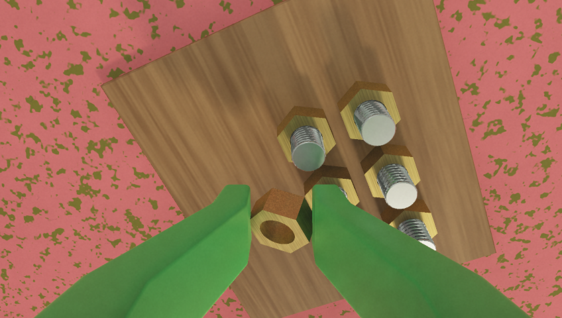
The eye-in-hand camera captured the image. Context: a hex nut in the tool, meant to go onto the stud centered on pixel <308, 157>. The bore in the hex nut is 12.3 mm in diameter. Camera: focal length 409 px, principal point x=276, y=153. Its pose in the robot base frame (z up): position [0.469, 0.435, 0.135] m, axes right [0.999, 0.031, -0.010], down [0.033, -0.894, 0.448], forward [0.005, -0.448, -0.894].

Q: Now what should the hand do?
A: Tilt the hex nut's tail end 18.9 degrees to the right and 15.2 degrees nearer to the camera, pivoting on its leading end. Move the hex nut 9 mm to the right and 17 mm nearer to the camera. Then push it straight on.

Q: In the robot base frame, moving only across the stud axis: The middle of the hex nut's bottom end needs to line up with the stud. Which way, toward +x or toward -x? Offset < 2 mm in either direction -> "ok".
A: +x

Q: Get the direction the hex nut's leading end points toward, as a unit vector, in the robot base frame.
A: [0.29, 0.28, -0.91]

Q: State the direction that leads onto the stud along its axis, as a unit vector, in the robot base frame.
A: [0.00, 0.00, -1.00]

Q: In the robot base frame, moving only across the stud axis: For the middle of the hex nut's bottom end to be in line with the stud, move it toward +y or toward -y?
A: +y
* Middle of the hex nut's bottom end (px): x=286, y=209
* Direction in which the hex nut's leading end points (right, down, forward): [0.31, -0.65, 0.69]
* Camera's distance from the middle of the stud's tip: 14.1 cm
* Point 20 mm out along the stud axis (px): x=312, y=187
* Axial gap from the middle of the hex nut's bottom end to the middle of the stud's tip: 6 mm
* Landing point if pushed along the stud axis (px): x=286, y=200
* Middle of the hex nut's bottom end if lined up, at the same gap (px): x=309, y=165
